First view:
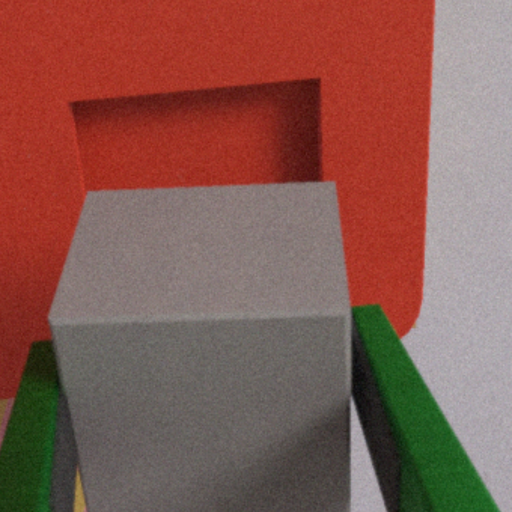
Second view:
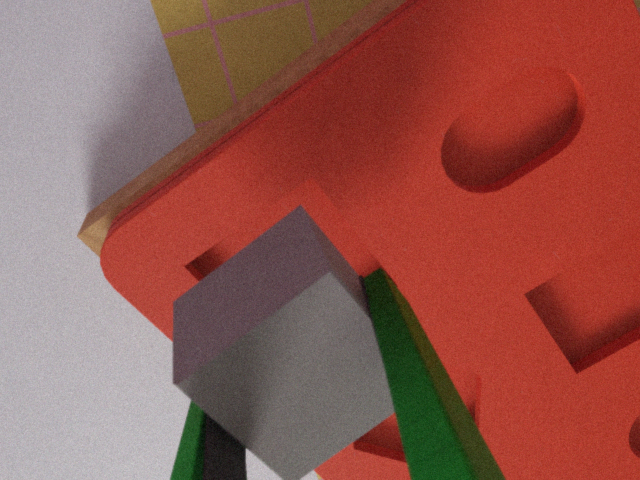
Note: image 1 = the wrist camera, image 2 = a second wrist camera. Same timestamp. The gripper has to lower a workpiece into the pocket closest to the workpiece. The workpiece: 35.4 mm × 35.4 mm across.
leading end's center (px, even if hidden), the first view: (219, 285)
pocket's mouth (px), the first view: (205, 199)
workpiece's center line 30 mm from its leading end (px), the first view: (209, 423)
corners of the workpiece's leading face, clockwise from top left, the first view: (93, 192), (330, 183), (333, 368), (121, 374)
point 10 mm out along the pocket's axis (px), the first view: (209, 230)
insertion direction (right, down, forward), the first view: [-0.10, -0.49, 0.86]
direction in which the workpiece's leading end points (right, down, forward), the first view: [0.02, -0.51, 0.86]
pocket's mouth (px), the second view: (294, 276)
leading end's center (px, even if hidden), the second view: (284, 305)
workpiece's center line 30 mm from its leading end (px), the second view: (307, 383)
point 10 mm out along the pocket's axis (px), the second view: (296, 298)
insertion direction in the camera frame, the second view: [-0.10, -0.49, 0.86]
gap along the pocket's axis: 17.9 mm
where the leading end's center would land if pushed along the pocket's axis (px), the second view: (280, 264)
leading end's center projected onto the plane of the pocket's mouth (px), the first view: (210, 225)
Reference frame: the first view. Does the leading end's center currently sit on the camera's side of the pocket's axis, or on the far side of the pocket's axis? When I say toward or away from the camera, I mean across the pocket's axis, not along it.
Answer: far side
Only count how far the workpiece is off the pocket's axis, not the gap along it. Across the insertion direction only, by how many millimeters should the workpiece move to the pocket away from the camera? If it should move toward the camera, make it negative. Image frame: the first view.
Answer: -5.1 mm
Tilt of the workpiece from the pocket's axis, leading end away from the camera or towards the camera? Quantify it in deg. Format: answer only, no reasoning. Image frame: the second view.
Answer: away, 4°
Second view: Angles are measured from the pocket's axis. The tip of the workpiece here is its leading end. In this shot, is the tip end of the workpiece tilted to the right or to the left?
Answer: It's tilted to the left.
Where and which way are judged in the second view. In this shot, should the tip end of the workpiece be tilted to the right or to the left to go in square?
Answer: It should be tilted to the right.
